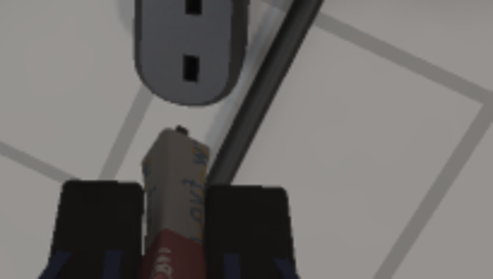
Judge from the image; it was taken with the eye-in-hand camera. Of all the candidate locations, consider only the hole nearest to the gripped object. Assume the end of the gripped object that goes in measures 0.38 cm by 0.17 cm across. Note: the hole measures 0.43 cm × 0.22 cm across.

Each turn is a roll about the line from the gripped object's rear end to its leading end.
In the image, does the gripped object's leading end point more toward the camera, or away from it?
away
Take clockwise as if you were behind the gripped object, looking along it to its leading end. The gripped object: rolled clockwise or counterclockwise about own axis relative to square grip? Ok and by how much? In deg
clockwise, 27 deg
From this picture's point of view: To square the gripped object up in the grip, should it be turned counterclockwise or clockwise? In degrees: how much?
counterclockwise, 27 deg
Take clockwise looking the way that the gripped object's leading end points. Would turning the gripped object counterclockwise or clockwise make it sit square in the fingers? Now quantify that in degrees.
counterclockwise, 27 deg
